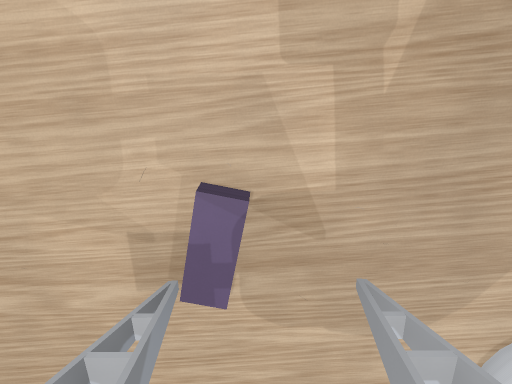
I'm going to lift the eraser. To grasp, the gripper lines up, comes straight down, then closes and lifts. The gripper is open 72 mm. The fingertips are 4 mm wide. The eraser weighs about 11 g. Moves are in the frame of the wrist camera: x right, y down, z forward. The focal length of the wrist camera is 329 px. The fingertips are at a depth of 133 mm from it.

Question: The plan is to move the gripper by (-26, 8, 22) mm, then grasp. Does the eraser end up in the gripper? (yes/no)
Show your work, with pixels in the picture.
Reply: Open fingertips: (134, 289) and (286, 288)
Their height above the table: 6 mm
Way in: clear.
The fingers overlap it by 6 mm from their tips.
Width at the pads: 22 mm
Once gripped, the pads press on it about 5° from head-on.
Weight: about 11 g
Center of mass: (214, 247), 23 mm horizontally from the middle of where it's gripped
The pads can hold that.
Answer: yes
